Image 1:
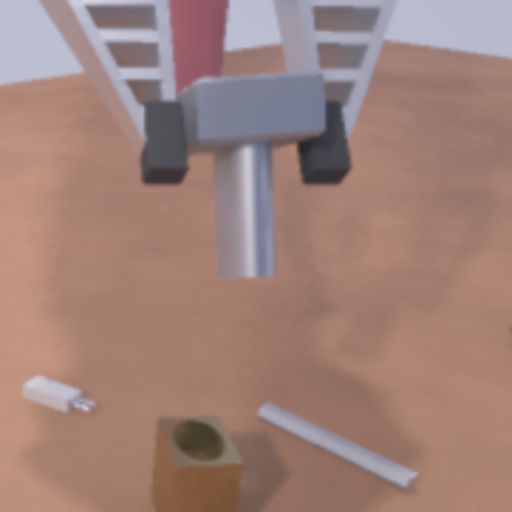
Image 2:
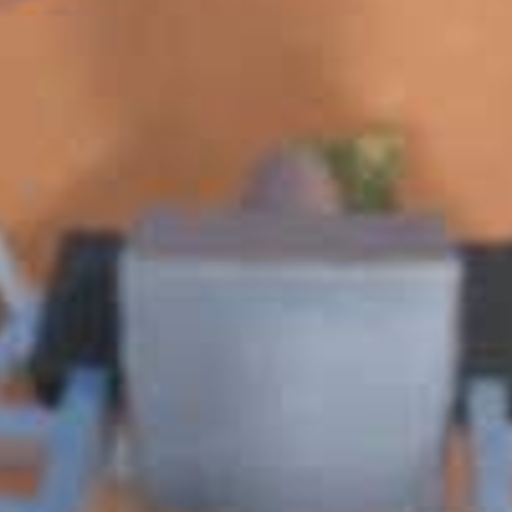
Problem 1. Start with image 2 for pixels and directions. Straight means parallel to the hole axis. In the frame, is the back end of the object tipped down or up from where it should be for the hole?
down
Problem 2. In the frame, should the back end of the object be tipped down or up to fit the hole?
up
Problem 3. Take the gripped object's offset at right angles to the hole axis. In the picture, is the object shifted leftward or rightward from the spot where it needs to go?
It's shifted leftward.
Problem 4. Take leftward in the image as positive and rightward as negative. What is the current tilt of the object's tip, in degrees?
2°
